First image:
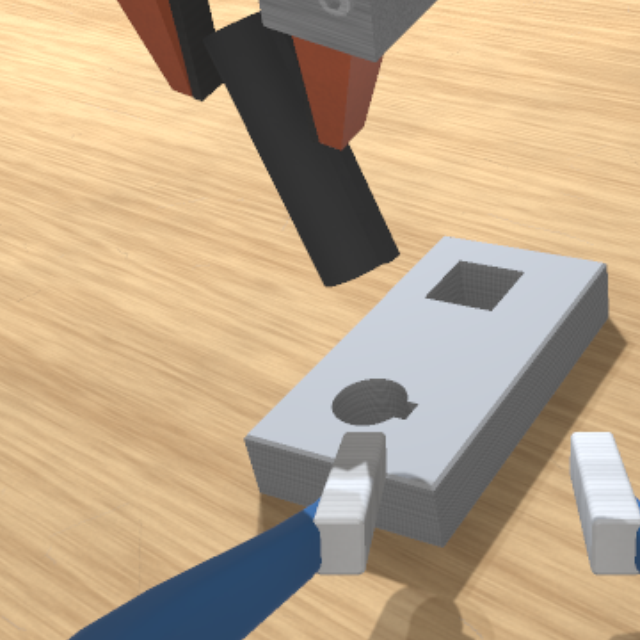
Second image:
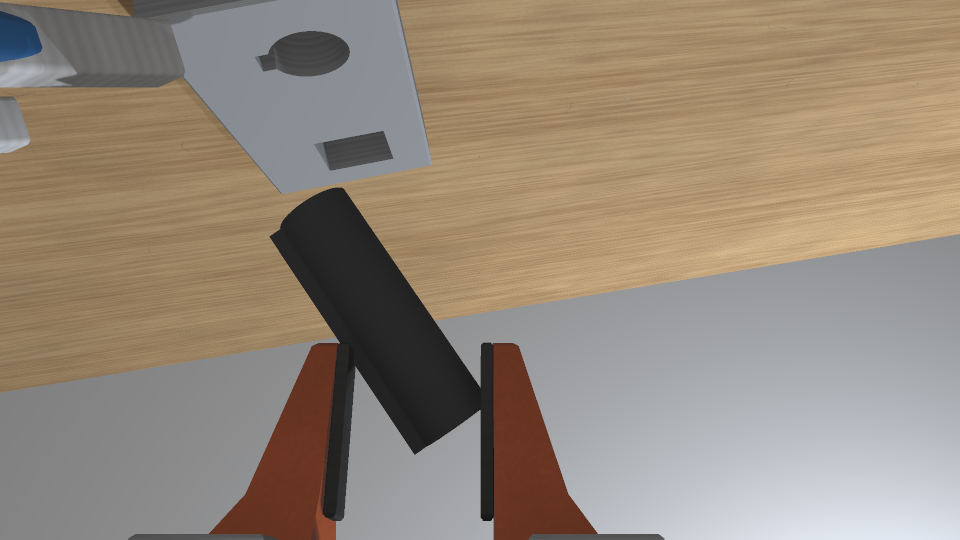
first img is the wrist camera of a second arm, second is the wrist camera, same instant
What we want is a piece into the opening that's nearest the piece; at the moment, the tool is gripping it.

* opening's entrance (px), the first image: (369, 401)
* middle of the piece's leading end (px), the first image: (358, 270)
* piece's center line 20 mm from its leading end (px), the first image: (305, 161)
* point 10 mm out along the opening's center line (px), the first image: (361, 358)
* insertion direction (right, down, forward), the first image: [0.10, 0.78, 0.62]
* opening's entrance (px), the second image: (309, 54)
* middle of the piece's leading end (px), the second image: (313, 210)
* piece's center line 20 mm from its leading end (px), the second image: (378, 306)
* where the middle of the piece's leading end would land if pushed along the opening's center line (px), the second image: (290, 57)
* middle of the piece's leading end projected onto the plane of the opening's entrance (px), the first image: (384, 406)
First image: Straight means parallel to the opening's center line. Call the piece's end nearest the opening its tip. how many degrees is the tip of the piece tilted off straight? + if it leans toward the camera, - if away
+19.7°
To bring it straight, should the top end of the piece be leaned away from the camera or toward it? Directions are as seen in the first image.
Lean it 19.7 degrees toward the camera.
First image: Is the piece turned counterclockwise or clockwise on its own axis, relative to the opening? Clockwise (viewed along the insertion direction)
counterclockwise
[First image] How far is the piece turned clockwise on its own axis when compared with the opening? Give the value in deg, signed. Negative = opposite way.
-4.1
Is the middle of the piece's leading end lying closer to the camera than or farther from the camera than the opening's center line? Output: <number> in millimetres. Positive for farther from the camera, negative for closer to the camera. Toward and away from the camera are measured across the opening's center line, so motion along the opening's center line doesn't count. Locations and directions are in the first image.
-2.3
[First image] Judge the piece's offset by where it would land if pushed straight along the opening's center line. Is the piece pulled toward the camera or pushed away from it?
pulled
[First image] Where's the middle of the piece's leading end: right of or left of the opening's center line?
right
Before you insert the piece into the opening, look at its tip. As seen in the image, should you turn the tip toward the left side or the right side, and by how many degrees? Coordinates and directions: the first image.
The left side, 14.5 degrees
